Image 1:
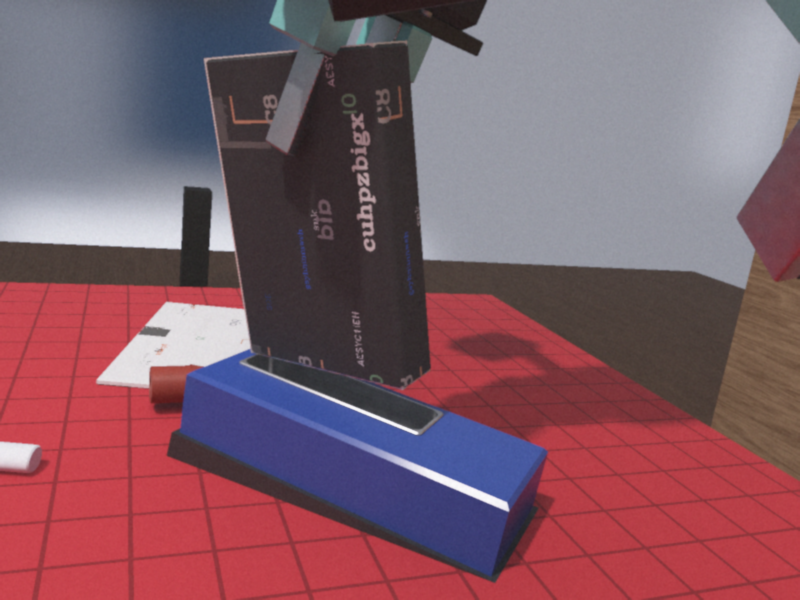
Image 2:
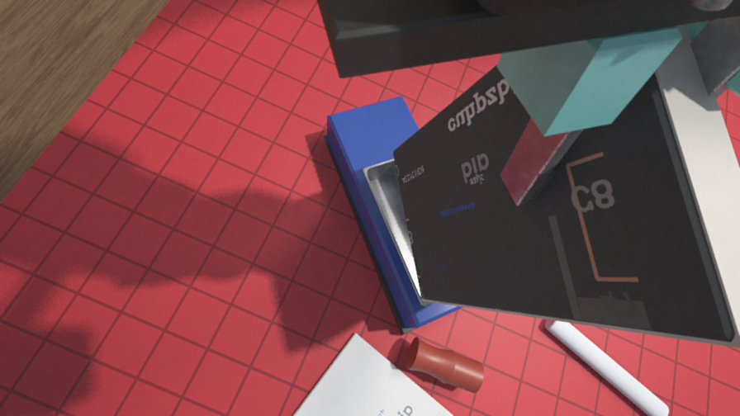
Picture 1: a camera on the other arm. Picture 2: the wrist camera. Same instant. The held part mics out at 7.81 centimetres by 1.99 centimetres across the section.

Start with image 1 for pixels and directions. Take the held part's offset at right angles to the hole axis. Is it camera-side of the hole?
Yes.
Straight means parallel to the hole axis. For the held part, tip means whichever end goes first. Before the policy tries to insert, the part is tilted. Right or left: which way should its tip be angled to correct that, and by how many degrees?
Left, 16 degrees
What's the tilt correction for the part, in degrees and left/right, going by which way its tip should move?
16° left
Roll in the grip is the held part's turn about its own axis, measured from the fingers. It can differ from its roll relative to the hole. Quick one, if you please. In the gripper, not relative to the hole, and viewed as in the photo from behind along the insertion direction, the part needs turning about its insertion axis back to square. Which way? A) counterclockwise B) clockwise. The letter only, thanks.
A
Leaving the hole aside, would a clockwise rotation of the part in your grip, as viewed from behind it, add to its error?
Yes
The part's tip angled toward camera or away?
away
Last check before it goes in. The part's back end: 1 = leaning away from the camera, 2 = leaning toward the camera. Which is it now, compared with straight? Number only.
2
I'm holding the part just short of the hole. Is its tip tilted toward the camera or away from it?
Away from the camera.
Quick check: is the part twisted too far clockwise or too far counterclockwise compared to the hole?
clockwise
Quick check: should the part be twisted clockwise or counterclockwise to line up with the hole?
counterclockwise
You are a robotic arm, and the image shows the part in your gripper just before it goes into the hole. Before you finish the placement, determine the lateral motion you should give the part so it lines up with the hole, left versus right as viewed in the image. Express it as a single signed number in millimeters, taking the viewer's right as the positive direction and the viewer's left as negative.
+3 mm
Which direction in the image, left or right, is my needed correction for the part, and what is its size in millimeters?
Right, 3 mm
